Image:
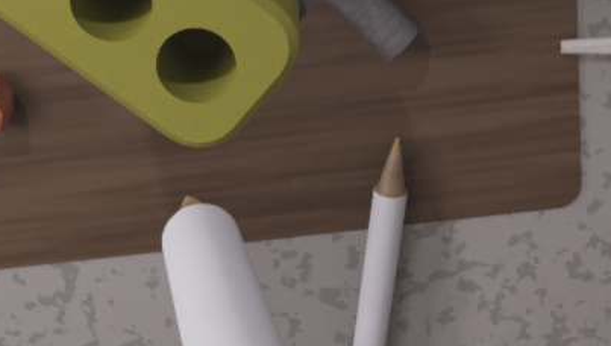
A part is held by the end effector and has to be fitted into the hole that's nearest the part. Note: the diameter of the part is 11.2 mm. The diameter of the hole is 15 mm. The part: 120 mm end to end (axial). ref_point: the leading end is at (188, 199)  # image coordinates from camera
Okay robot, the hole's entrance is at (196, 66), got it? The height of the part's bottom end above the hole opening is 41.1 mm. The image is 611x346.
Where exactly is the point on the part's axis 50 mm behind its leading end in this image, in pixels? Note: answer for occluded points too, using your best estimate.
(226, 327)
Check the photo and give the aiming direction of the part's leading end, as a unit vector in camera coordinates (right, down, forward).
[-0.18, -0.28, 0.94]
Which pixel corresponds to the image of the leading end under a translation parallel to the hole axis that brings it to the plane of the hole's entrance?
(204, 97)
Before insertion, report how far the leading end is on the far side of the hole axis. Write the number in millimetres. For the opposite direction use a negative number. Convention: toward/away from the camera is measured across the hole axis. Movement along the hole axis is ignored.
6.0
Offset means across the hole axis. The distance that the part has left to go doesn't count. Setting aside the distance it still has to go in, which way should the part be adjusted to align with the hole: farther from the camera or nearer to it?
Nearer
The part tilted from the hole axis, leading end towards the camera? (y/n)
No
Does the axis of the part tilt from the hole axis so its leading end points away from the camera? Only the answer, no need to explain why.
Yes
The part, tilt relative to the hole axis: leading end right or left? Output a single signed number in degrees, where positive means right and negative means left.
-7.8
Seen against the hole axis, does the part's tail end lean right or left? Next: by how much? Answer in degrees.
Right, 7.8°
